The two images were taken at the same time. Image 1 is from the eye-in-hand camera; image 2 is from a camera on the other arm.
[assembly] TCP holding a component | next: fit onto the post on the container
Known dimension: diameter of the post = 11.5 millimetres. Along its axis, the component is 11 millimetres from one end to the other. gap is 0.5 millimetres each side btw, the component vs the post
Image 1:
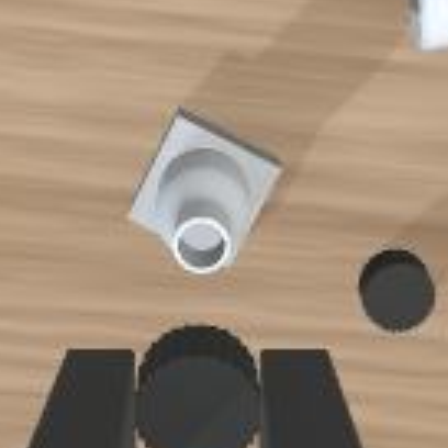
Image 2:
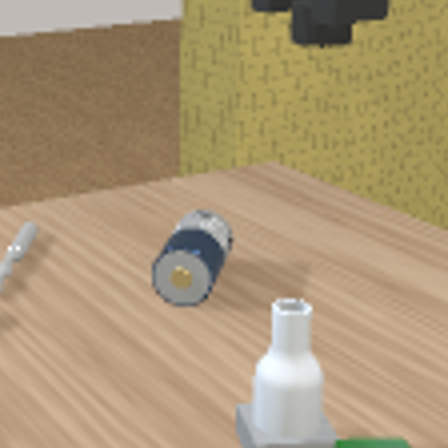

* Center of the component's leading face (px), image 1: [198, 380]
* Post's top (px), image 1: [201, 245]
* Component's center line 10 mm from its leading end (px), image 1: [197, 410]
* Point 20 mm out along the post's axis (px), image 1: [200, 278]
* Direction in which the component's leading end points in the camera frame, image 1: [0.00, -0.43, 0.90]
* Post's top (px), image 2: [292, 306]
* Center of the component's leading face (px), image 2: [320, 41]
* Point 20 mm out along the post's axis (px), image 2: [295, 244]
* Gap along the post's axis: 80.2 mm
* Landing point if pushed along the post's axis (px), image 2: [306, 303]
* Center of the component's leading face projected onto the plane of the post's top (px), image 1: [204, 218]
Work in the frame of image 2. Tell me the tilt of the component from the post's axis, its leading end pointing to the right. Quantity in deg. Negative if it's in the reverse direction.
0
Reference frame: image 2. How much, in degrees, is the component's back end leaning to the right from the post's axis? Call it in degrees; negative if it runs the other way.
0
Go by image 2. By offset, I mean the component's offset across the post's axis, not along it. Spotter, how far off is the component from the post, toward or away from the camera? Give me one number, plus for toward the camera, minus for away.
-3.4 mm
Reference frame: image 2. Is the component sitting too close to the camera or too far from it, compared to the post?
Too far
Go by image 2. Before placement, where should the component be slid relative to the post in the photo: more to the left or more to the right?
It should be slid more to the left.
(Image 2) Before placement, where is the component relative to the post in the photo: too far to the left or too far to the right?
It's too far to the right.
